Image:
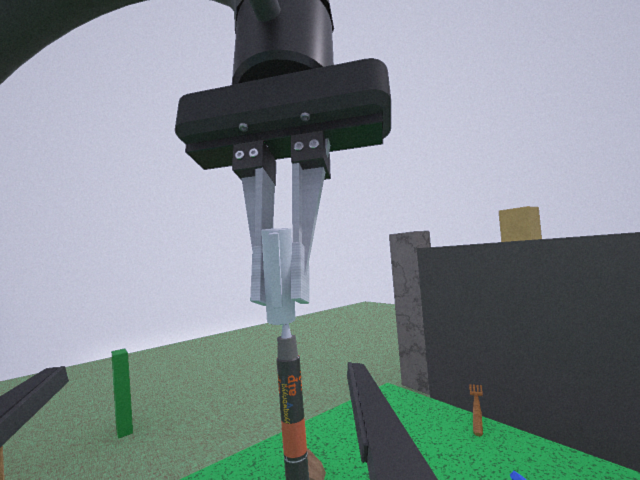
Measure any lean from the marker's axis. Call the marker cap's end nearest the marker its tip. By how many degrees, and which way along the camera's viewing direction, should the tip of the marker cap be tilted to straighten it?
9° toward the camera
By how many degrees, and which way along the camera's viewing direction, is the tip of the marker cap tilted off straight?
9° away from the camera
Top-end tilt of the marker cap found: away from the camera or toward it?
The top end is tilted 9° toward the camera.
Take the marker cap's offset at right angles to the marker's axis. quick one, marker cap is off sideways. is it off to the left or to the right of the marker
to the left
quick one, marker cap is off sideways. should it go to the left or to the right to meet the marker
to the right
